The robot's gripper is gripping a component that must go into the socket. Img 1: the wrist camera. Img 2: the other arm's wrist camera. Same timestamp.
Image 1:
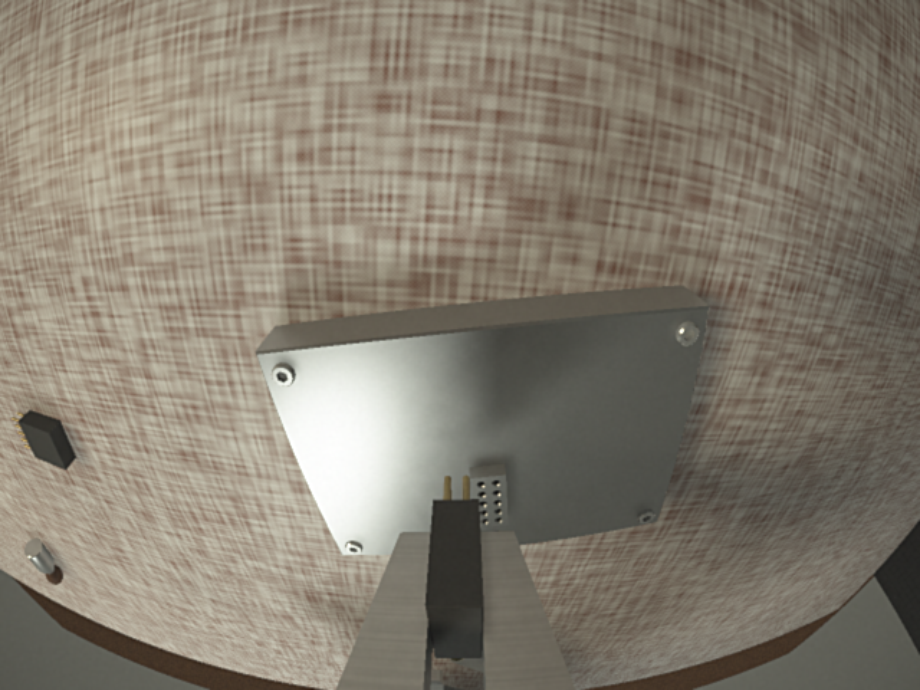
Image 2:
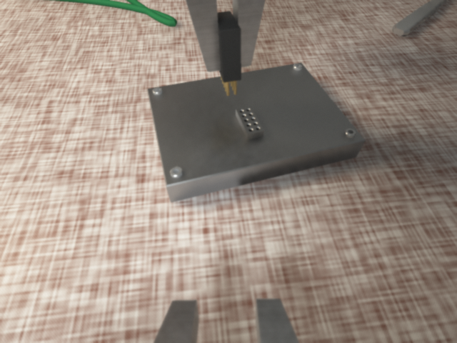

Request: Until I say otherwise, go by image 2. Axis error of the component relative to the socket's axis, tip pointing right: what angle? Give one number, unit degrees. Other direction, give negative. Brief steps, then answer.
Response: Tip at [228, 86]
20 mm back along its center line: [226, 44]
If it were straight, that would be at [228, 46]
The difference has a component of 2.1 px left
At about 2.35 px/mm, that's 2.1 / 2.35 = 0.9 mm
Its rear end leans asin(0.9 / 20) = 3° that way, so its tip points right
So: 3
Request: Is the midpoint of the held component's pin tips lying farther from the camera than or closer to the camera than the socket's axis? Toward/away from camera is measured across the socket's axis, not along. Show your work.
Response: Image 2: tip at [228, 86], socket at [249, 119]
Image 1: tip at [458, 503], socket at [490, 503]
Let g be the gap along the axis, d the offset away from image 2's camera, and s the offset to the right in image 2
s ≈ -10.8 mm
In image 2 it looks 15.0 mm out along the axis: 0.75 g + 0.66 d + 0.03 s = 15.0
In image 1 it looks -0.6 mm out along the axis: 0.76 g - 0.61 d + 0.23 s = -0.6
Solving: g = 11.0 mm, d = 10.7 mm
So: Farther
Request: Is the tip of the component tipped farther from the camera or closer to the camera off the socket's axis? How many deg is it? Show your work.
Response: Tip at [228, 86]
20 mm back along its center line: [226, 44]
If it were straight, that would be at [228, 46]
The difference has a component of 1.3 px farther from the camera
At about 1.22 px/mm, that's 1.3 / 1.22 = 1.1 mm
Its rear end leans asin(1.1 / 20) = 3° that way, so its tip points closer to the camera
So: Closer, 3 degrees
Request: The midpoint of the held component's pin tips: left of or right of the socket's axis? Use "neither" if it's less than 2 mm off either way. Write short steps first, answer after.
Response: Tip at [228, 86], socket at [249, 119]
Gap along the axis ≈ 11.0 mm
Pushed straight in, it lands at [228, 104]
Its miss has a component of 21.6 px left
Scale that way ≈ 2.0 px/mm
Offset = 21.6 / 2.0 = 10.8 mm
So: Left
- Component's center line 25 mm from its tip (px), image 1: [456, 610]
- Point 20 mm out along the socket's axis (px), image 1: [497, 572]
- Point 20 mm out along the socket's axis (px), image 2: [252, 84]
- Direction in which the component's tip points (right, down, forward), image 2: [0.04, 0.66, 0.75]
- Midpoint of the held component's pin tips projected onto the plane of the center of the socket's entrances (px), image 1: [456, 466]
